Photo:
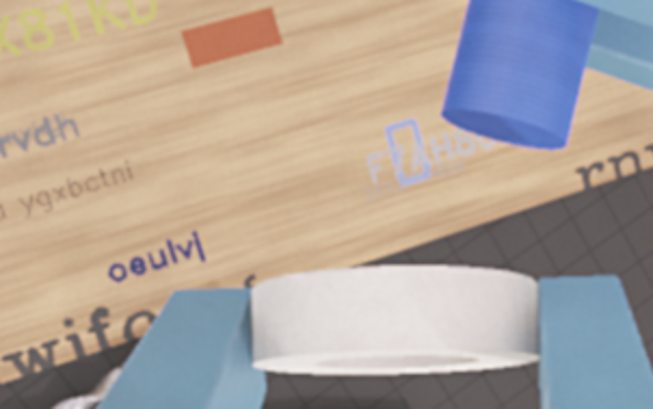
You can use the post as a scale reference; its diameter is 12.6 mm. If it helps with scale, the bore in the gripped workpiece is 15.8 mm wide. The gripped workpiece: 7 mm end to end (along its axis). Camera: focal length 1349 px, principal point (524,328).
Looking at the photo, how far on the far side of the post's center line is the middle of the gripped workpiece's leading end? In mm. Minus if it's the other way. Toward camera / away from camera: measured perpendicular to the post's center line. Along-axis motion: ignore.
1
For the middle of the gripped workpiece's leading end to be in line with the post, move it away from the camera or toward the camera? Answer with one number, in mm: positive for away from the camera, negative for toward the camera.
-1
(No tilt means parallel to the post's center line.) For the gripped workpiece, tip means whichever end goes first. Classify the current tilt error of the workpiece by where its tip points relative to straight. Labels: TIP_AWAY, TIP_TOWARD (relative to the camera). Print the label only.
TIP_AWAY
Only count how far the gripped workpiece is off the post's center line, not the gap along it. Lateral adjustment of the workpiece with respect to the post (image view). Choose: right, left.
Right
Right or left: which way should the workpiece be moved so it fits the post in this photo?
right
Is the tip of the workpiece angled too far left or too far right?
Too far left
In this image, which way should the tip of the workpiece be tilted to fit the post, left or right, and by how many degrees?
Right, 15 degrees
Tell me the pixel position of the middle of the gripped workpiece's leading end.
(396,287)
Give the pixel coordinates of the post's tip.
(503,130)
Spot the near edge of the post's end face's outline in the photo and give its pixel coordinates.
(508,117)
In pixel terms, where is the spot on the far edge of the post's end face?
(499,141)
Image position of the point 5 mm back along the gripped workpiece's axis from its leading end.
(397,338)
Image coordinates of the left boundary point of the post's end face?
(440,113)
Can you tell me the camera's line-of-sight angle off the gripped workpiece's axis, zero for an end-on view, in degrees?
82
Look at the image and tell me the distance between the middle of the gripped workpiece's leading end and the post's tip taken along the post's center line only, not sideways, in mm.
17
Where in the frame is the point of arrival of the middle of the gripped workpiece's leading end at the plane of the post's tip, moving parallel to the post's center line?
(438,115)
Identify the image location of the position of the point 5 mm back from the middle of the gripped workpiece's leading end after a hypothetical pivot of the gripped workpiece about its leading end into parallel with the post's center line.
(383,337)
